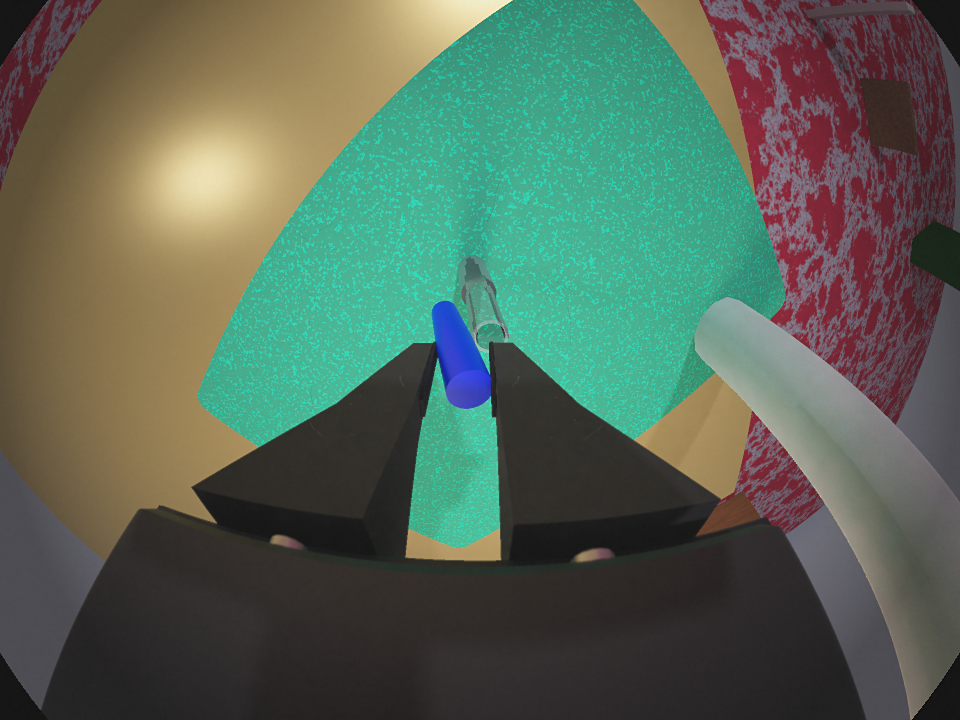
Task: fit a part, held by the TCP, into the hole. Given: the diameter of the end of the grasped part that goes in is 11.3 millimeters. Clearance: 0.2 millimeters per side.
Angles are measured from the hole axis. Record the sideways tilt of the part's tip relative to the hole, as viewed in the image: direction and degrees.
Left, 7.2°
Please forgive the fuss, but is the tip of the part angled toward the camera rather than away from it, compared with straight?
Yes
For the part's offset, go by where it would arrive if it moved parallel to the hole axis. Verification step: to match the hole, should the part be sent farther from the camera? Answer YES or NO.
YES
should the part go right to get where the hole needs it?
yes
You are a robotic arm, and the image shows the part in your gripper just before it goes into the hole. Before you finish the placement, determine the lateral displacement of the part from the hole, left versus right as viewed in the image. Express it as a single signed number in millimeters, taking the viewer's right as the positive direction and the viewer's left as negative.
-15.5 mm
